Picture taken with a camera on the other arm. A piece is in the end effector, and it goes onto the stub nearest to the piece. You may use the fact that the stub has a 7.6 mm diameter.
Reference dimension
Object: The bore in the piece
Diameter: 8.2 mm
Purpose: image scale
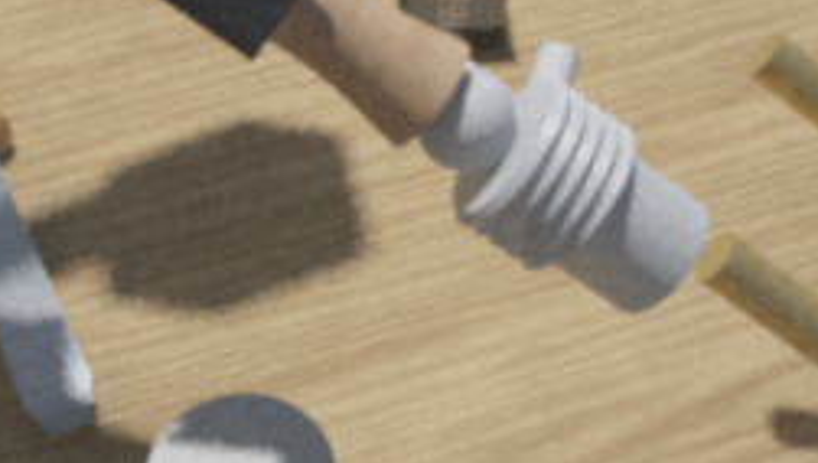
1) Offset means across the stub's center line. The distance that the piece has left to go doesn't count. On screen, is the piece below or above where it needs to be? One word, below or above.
below

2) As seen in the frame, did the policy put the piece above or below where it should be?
Below

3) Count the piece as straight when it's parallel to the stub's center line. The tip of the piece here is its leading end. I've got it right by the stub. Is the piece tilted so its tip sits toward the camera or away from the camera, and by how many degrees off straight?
Tip away from the camera, 3.0°

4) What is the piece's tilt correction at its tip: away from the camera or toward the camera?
The tip needs 3.0° toward the camera.

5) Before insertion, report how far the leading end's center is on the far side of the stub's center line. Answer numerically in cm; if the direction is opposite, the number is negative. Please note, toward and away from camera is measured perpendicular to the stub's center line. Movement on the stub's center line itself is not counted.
-0.68
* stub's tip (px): (714, 255)
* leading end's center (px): (661, 259)
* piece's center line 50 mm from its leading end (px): (333, 27)
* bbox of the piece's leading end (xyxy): [616, 203, 710, 315]
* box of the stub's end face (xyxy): [693, 231, 735, 280]
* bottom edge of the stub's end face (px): (696, 279)
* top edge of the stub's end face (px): (732, 232)
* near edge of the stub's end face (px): (725, 263)
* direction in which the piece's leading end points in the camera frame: [0.81, 0.53, 0.25]
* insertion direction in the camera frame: [0.81, 0.55, 0.21]
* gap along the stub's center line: 0.84 cm
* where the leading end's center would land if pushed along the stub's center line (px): (713, 295)
